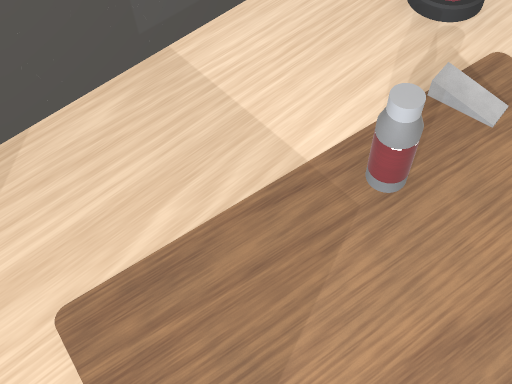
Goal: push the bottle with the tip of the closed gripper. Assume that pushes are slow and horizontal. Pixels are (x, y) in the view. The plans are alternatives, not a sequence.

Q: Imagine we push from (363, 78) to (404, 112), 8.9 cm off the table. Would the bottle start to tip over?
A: Yes

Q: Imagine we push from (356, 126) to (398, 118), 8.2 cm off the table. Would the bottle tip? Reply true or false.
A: true
